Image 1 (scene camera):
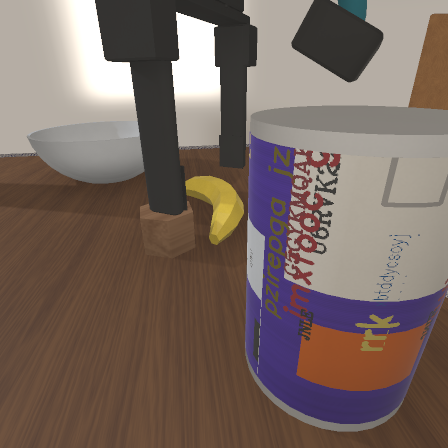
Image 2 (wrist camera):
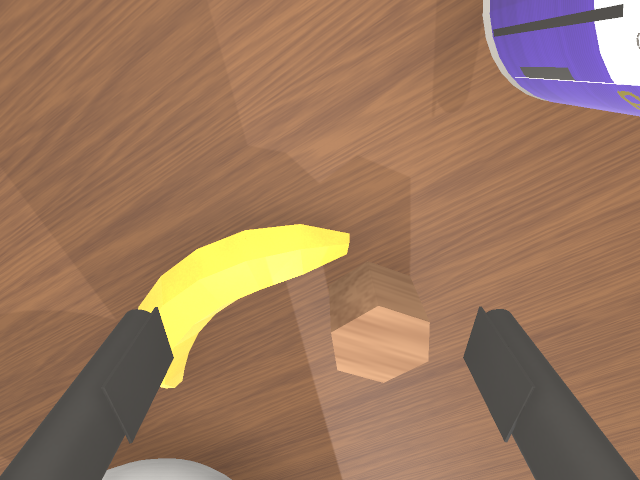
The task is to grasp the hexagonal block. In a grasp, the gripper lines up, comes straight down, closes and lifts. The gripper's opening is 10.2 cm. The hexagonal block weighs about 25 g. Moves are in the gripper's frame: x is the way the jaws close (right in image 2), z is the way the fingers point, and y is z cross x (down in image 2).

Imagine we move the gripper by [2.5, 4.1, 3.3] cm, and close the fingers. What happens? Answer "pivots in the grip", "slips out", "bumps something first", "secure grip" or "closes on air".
secure grip

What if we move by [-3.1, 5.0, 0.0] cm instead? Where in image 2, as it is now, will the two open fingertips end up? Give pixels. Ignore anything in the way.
[119, 422] and [367, 422]

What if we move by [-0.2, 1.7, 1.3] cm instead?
[184, 340] and [441, 340]

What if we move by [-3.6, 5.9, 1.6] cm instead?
[132, 399] and [350, 398]
